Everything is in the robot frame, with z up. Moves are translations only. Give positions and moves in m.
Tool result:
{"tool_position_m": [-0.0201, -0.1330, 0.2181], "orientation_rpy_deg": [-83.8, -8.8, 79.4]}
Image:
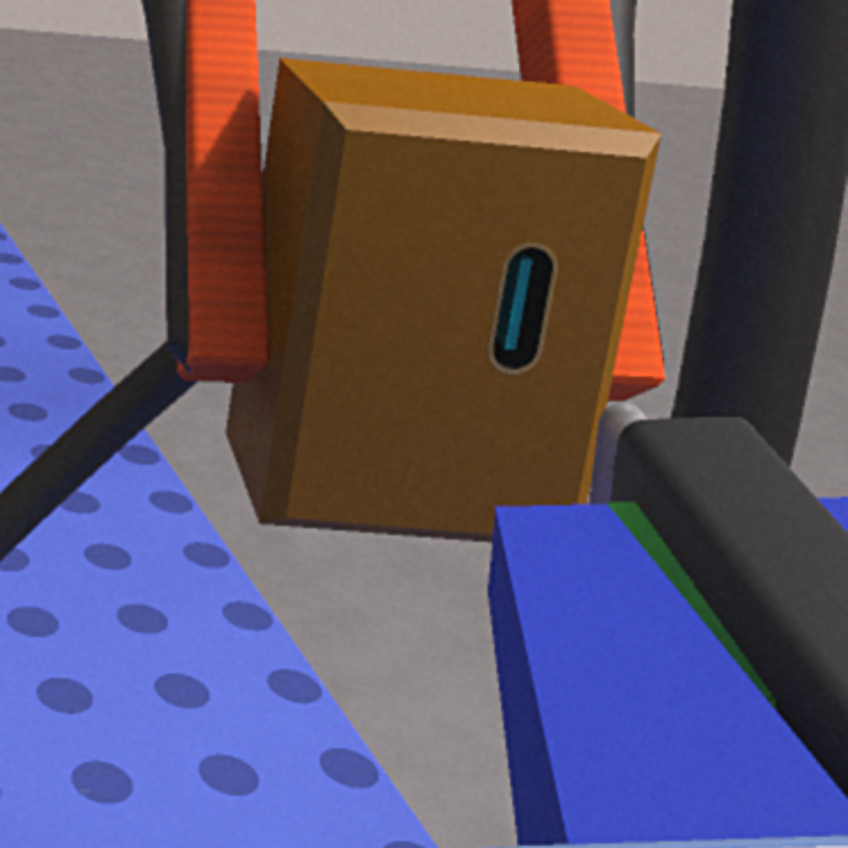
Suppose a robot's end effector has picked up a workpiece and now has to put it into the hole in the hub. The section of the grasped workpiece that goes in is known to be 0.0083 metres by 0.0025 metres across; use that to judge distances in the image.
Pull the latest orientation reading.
[-83.8, -8.8, 79.4]
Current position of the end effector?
[-0.0201, -0.1330, 0.2181]
